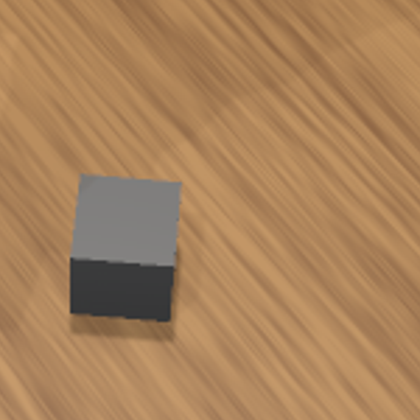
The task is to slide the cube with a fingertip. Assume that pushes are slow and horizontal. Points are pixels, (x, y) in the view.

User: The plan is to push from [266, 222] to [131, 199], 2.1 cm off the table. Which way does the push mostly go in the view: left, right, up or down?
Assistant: left

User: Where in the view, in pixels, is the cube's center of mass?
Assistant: [125, 248]

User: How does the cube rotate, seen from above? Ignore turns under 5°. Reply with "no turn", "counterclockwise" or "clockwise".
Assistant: counterclockwise
